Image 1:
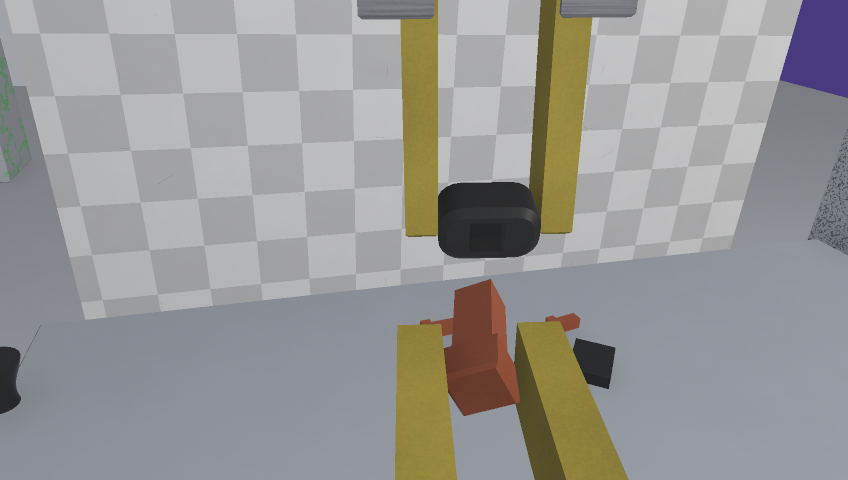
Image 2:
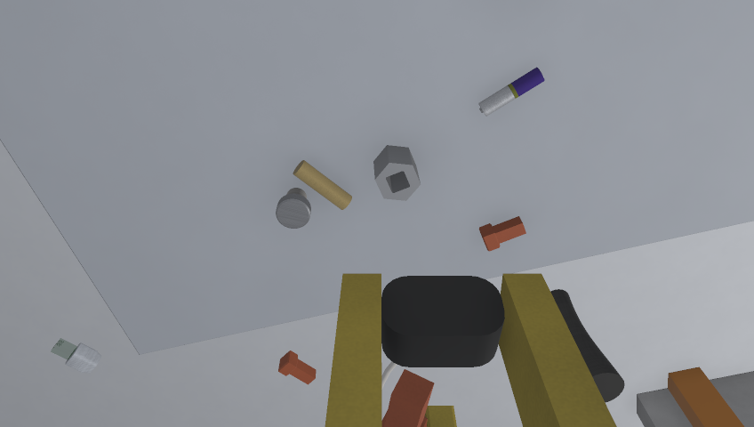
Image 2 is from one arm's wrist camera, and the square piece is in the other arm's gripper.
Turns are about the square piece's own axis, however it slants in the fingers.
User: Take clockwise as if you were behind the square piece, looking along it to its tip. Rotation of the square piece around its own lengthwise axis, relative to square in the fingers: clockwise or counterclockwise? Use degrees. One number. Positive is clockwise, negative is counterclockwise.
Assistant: -26
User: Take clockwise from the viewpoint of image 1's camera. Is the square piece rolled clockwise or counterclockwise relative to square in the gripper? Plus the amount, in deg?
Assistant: Counterclockwise, 26°
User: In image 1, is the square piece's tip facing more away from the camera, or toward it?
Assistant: Away
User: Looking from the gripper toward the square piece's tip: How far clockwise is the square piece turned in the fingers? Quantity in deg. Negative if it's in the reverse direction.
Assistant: -26
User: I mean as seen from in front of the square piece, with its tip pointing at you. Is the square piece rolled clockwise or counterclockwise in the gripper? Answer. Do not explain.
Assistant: Clockwise
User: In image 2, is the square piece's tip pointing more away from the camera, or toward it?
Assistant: Toward
